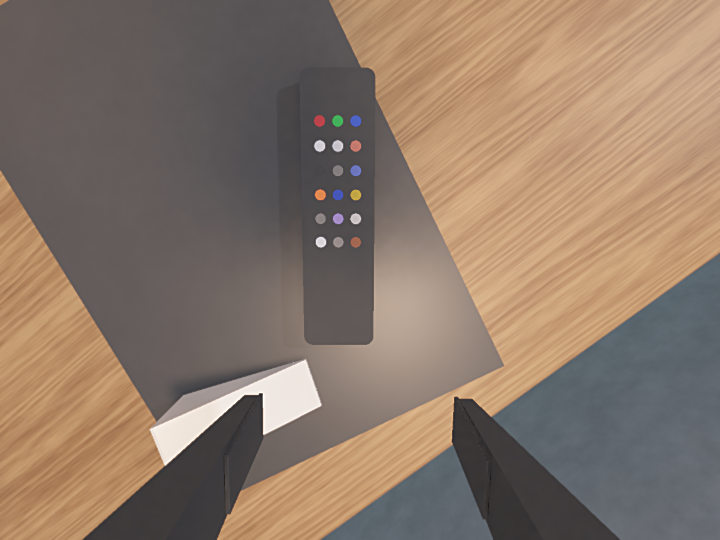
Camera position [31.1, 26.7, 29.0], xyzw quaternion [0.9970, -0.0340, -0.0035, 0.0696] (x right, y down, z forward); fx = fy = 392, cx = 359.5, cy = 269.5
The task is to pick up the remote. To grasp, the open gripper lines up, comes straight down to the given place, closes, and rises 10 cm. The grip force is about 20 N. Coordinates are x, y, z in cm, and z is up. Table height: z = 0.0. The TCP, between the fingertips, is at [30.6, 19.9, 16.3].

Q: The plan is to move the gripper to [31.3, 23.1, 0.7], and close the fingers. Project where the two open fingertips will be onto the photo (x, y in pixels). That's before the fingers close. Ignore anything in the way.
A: [322, 264] and [411, 265]

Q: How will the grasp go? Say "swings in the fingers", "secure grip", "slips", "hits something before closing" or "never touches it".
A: hits something before closing

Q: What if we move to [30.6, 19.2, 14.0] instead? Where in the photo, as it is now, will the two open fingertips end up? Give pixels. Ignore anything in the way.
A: [279, 402] and [440, 406]

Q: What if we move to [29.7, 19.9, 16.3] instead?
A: [239, 417] and [427, 420]

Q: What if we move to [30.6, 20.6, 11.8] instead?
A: [286, 349] and [429, 352]

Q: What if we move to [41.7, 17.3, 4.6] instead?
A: [483, 349] and [583, 351]

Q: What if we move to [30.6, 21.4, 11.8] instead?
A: [284, 333] and [428, 336]

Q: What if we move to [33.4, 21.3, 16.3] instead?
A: [343, 371] and [535, 375]

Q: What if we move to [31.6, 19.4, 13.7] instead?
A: [306, 391] and [464, 394]

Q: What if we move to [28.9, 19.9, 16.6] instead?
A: [212, 422] and [404, 425]
